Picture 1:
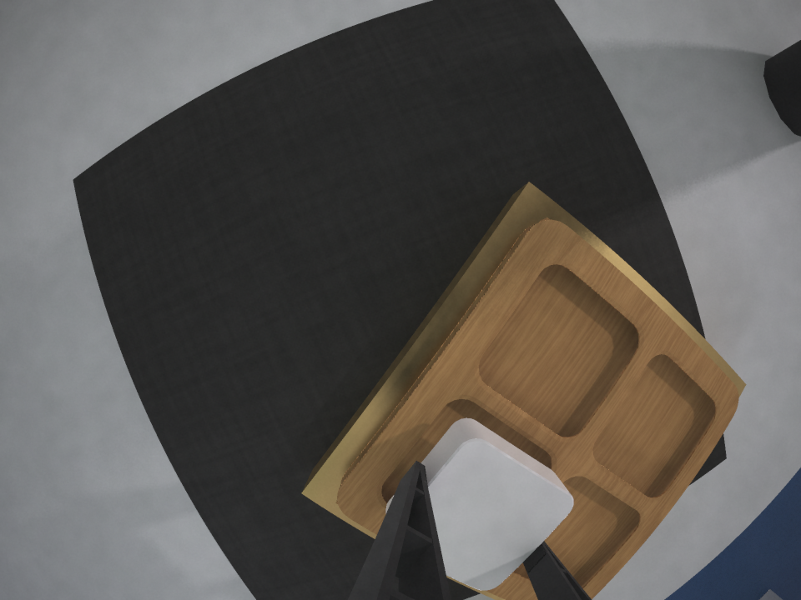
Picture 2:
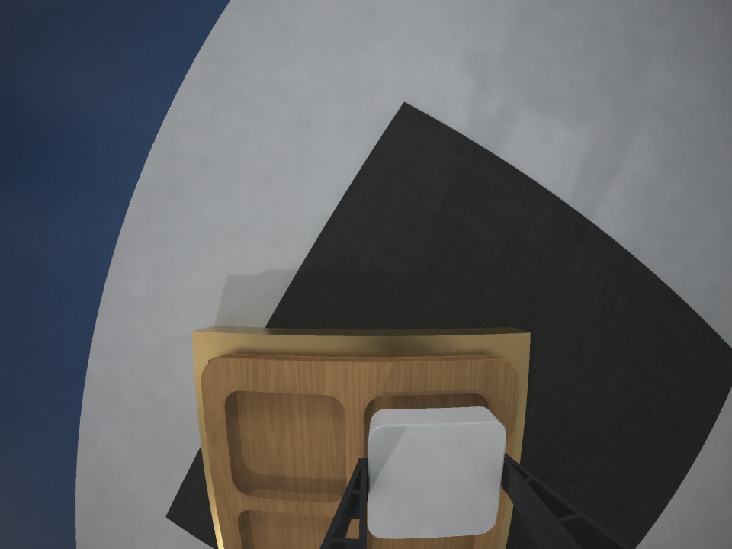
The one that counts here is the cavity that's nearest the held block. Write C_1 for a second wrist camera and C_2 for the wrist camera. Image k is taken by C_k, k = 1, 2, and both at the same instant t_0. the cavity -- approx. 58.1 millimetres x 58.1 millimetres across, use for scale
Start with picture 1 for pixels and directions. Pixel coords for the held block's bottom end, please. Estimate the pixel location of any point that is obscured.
(473,496)
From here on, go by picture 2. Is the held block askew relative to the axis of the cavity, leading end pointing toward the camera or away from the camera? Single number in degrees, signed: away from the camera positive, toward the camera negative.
2
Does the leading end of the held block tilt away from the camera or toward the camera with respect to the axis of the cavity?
Away
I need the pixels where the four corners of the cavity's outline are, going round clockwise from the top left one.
(364,396), (491,392), (481,499), (364,505)
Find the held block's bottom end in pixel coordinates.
(430,463)
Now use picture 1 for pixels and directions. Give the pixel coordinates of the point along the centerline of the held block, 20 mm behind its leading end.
(482,523)
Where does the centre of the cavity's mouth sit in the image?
(469,481)
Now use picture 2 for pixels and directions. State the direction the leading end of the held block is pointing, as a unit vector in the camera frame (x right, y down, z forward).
[0.04, 0.05, 1.00]
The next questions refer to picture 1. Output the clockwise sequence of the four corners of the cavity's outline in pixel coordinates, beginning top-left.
(456,390), (560,461), (478,556), (372,496)
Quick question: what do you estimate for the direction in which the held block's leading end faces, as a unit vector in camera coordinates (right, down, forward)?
[0.00, -0.07, 1.00]
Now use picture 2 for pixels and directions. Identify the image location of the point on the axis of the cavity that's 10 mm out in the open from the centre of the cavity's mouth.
(429,462)
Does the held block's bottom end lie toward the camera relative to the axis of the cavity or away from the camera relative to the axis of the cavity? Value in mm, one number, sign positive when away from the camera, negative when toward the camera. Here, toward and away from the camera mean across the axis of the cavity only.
-1
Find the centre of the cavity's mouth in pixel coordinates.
(426,453)
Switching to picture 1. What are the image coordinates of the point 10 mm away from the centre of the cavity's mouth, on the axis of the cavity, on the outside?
(473,492)
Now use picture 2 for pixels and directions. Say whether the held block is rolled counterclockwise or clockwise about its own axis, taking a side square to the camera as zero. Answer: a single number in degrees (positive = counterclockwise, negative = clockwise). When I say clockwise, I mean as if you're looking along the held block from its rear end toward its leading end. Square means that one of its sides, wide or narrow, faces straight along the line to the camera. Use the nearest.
-16
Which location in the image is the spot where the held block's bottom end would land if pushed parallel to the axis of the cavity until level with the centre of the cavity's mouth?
(427,452)
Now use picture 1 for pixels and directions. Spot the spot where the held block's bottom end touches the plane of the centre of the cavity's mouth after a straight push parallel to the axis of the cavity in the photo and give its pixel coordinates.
(468,482)
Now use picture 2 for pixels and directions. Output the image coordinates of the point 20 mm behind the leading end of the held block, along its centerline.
(436,484)
